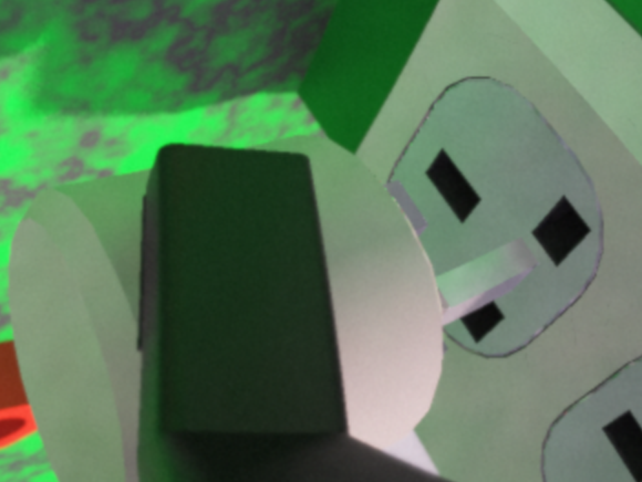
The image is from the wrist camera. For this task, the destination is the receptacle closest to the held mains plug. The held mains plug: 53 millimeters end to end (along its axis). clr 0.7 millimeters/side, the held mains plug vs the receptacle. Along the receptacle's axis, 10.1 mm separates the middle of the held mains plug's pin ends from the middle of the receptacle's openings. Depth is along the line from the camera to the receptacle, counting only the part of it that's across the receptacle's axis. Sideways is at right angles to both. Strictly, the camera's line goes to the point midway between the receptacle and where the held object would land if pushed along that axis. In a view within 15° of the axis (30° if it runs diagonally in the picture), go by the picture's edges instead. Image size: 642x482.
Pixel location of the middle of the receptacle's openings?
(481, 225)

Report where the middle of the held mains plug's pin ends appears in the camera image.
(437, 252)

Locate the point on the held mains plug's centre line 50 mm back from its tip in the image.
(88, 369)

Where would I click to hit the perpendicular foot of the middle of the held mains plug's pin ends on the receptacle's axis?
(432, 249)

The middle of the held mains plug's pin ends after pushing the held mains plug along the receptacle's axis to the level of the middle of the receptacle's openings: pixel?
(486, 227)

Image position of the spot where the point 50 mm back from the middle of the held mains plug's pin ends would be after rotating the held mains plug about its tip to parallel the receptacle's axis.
(91, 389)

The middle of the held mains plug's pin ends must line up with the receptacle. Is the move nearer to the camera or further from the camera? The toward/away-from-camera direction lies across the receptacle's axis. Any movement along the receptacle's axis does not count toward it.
further

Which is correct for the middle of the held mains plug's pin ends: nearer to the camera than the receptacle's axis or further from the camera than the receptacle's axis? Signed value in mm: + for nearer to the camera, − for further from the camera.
0.8

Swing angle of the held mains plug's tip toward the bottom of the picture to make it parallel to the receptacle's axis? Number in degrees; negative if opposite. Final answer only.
-2.5

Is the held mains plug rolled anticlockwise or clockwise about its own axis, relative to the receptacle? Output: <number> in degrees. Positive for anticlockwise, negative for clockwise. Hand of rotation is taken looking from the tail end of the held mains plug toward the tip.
0.0

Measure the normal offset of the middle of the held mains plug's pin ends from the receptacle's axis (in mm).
1.0 mm
